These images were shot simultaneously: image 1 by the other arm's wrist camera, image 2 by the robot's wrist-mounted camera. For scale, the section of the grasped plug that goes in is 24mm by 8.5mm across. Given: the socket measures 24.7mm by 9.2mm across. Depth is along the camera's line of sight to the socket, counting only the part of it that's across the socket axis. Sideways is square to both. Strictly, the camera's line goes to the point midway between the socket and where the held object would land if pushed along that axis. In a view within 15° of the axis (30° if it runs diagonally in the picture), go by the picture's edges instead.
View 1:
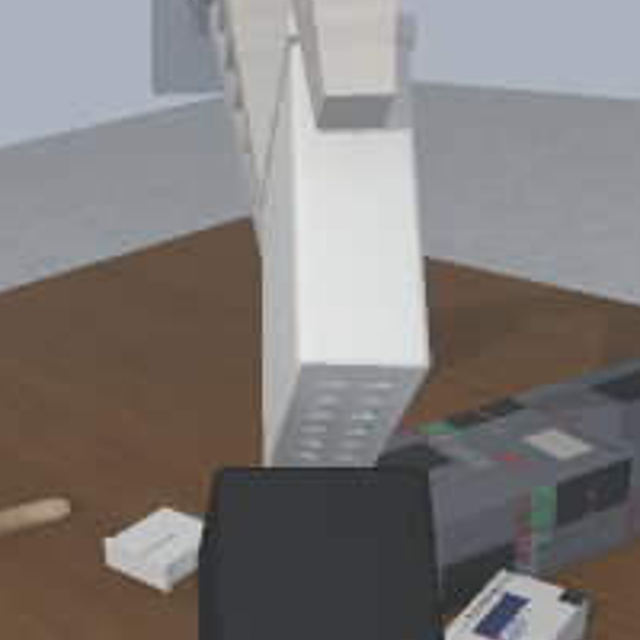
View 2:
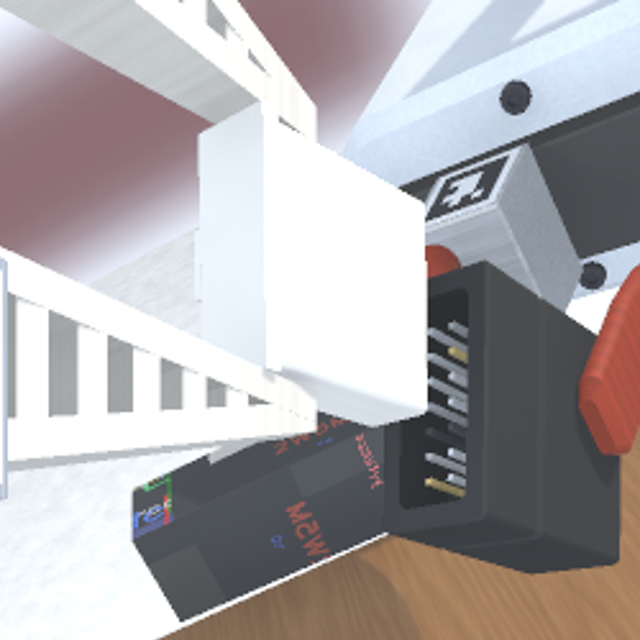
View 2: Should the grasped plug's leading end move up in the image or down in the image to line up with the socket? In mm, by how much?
6.4 mm down
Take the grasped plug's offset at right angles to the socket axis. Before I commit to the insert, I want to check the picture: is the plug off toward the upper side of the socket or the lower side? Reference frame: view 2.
It's off toward the upper side in the picture.
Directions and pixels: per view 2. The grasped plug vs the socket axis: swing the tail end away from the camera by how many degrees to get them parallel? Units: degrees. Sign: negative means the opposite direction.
0
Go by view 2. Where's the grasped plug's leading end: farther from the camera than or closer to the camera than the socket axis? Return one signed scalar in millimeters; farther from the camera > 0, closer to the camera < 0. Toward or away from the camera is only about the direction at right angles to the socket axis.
6.6
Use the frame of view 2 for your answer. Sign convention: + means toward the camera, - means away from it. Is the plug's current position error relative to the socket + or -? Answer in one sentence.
The error is -.
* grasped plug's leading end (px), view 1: (336, 428)
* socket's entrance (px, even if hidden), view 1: (295, 517)
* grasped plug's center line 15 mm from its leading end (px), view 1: (330, 247)
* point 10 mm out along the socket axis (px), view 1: (289, 397)
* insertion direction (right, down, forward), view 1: [-0.01, 0.94, -0.35]
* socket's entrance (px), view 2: (433, 400)
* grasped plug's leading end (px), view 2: (397, 317)
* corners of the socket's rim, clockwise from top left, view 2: (402, 306), (468, 285), (465, 499), (399, 510)
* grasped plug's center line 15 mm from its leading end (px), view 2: (312, 281)
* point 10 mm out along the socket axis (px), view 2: (383, 377)
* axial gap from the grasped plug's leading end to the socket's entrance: 4.5 mm
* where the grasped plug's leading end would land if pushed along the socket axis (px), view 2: (418, 329)
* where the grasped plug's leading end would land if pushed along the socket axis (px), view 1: (340, 488)
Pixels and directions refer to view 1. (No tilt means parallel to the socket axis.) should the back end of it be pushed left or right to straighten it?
left
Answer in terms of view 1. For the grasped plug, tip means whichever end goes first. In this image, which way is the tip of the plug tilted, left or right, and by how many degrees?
Left, 2 degrees
